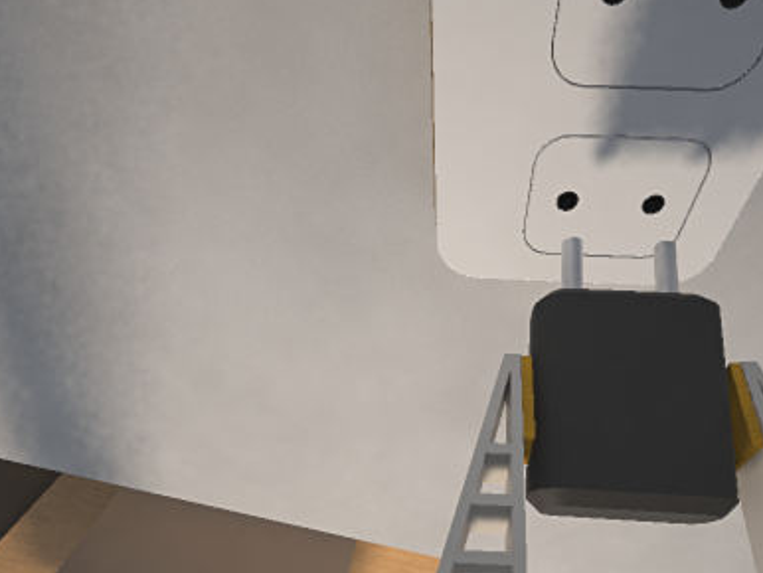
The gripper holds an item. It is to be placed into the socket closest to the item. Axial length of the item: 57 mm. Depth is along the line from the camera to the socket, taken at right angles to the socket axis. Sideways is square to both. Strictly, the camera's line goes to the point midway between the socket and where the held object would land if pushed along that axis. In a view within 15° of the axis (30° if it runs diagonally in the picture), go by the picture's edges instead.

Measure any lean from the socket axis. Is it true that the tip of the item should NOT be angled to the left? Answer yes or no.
no
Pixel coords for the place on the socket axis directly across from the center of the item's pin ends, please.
(617, 243)
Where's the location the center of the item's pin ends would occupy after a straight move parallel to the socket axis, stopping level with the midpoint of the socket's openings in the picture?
(611, 203)
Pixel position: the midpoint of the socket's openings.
(610, 203)
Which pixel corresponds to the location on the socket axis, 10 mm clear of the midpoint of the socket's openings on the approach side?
(615, 232)
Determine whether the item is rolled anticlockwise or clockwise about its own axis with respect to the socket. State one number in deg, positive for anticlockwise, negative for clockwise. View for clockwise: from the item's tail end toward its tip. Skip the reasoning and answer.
1
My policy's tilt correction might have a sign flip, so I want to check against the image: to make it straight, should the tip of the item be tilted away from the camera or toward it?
The tip should be tilted away from the camera.
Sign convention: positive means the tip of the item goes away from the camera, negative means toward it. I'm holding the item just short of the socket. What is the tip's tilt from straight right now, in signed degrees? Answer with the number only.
-13
